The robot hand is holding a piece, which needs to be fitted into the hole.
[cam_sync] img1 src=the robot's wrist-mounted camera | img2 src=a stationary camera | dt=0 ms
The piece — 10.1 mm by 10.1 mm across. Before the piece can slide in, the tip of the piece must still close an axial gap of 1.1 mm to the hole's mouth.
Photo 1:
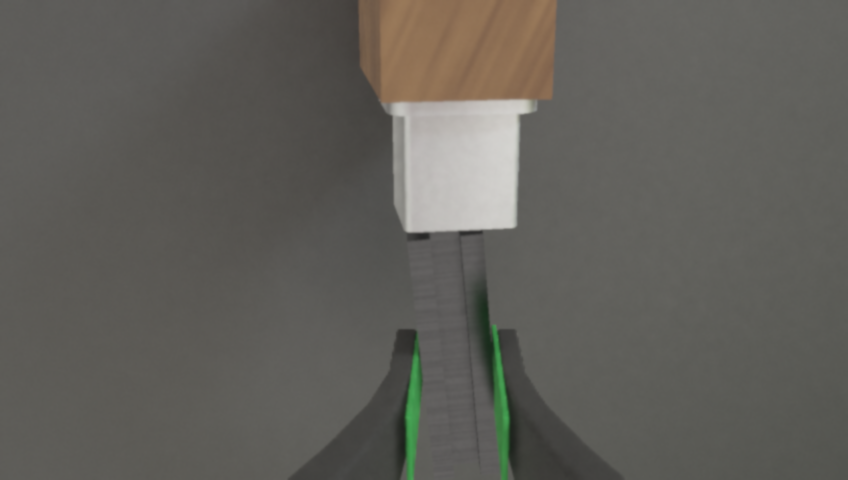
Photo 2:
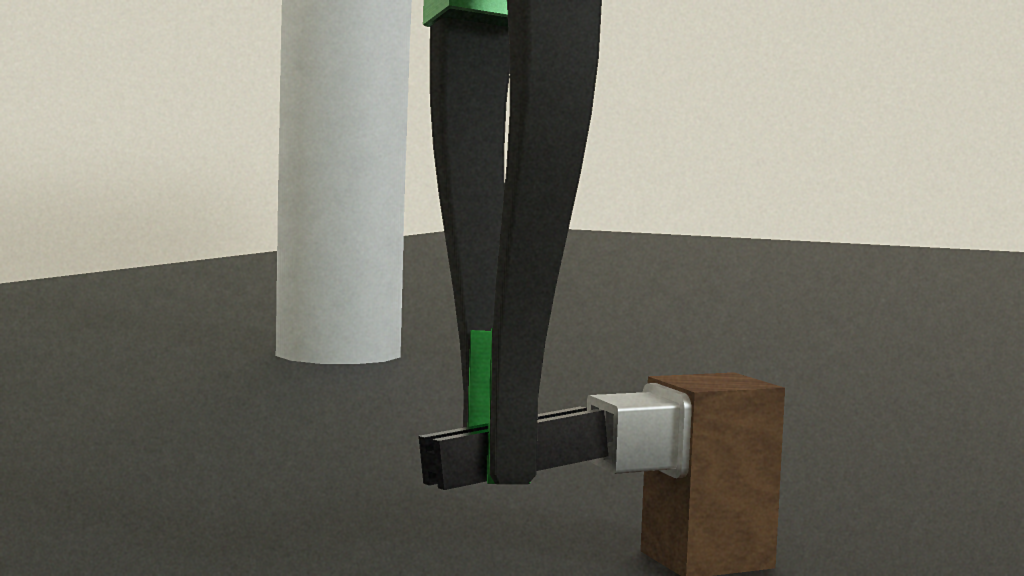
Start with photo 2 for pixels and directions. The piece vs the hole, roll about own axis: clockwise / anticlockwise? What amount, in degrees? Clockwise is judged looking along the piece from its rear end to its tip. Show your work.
Across its tip, its midline runs from [591, 408] to [596, 453]
Matched to the hole, that would run from [593, 408] to [594, 453]
So it's rolled about 6° anticlockwise
Answer: 6° anticlockwise
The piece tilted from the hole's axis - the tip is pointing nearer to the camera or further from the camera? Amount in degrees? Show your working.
If it were straight, the piece would be seen about 63° from end-on
It's seen about 59° from end-on
Its rear end leans 63 - 59 = 4° nearer to the camera, so its tip points further from the camera
Answer: 4° further
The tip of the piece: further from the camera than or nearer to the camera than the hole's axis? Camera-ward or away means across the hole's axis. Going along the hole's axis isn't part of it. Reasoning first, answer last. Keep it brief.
Photo 2: tip at [593, 431], hole at [601, 433]
Photo 1: tip at [443, 223], hole at [452, 214]
Let g be the gap along the axis, d the offset away from photo 2's camera, and s the offset downward in photo 2
s ≈ -0.7 mm
In photo 2 it looks 1.6 mm out along the axis: 0.89 g + 0.45 d = 1.6
In photo 1 it looks -1.3 mm across the axis (right is positive): -1.0 d + 0.07 s = -1.3
Solving: g = 1.2 mm, d = 1.3 mm
Answer: further
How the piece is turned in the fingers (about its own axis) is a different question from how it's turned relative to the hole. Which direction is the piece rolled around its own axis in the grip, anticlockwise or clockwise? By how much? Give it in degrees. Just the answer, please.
4° clockwise
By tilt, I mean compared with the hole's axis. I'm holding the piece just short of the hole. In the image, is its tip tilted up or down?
Up
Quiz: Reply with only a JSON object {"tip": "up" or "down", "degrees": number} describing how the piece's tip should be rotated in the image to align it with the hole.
{"tip": "down", "degrees": 6}
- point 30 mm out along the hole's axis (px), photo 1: [451, 406]
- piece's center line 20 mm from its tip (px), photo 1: [454, 347]
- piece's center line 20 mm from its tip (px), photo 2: [515, 446]
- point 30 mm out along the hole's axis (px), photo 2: [474, 441]
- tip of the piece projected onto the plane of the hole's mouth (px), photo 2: [598, 430]
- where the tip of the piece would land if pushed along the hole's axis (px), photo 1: [443, 215]
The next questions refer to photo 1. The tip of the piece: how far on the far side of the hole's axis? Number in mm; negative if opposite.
-0.6
